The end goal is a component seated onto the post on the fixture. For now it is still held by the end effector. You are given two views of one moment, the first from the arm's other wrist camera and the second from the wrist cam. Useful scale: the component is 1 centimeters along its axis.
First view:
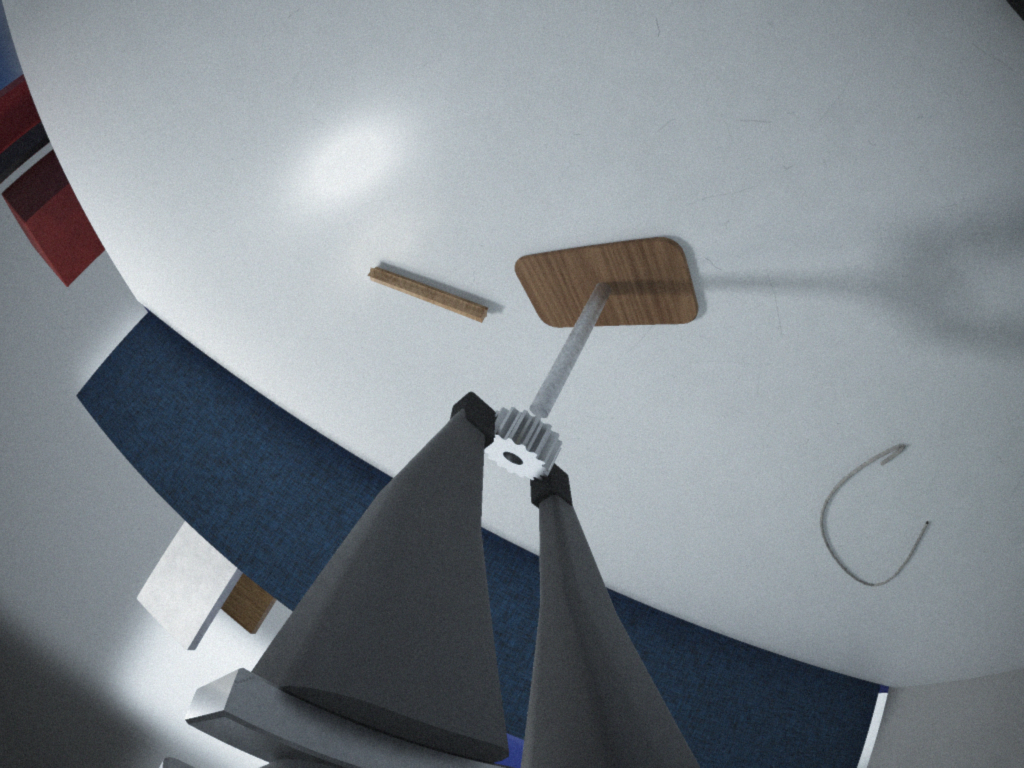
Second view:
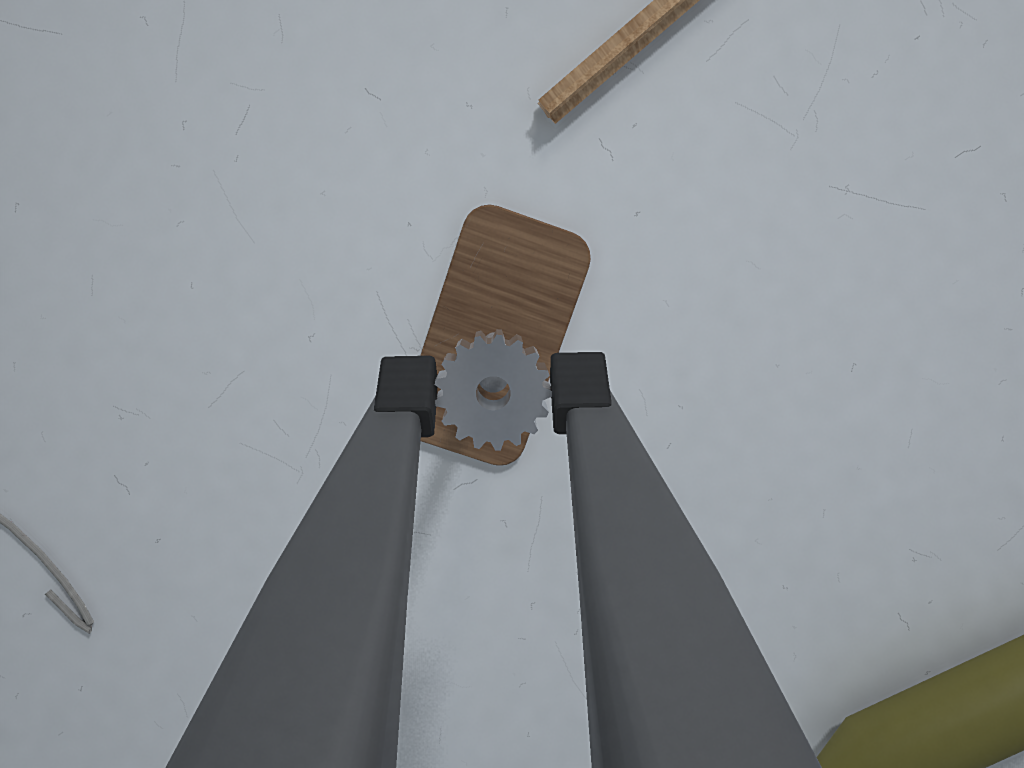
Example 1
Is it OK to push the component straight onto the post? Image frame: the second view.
Yes. It's lined up and straight, so slide it straight on.
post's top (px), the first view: (538, 411)
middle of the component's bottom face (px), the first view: (527, 431)
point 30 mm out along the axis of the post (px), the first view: (495, 490)
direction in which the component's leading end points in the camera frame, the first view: [0.44, -0.73, 0.52]
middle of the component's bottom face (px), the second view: (493, 384)
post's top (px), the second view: (493, 377)
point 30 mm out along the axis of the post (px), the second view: (492, 404)
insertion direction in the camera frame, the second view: [-0.02, -0.17, 0.98]
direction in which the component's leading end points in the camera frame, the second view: [-0.02, -0.17, 0.98]
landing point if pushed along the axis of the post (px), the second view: (493, 378)
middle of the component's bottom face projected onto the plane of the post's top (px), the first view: (538, 411)
